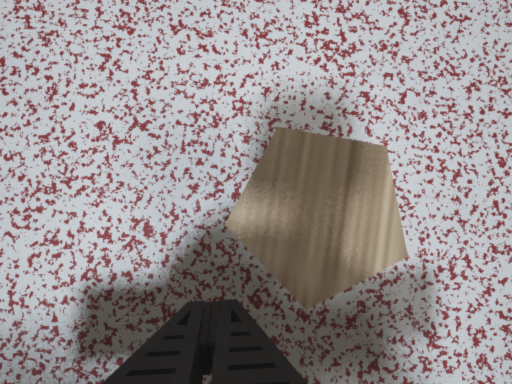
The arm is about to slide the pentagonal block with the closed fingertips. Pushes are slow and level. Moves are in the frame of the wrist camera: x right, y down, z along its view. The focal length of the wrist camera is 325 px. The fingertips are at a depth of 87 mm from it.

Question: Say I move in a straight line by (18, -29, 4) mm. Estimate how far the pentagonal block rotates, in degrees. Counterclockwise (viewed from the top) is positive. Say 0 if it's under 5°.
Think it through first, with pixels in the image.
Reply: The push goes from (214, 314) to (280, 204).
In the image, it goes mostly up.
The center of mass is at (308, 214). Projected to the push's height, it's at (317, 212).
The push's line passes left of the center of mass.
Pushing up, left of the center of mass, turns it clockwise.
Answer: -20
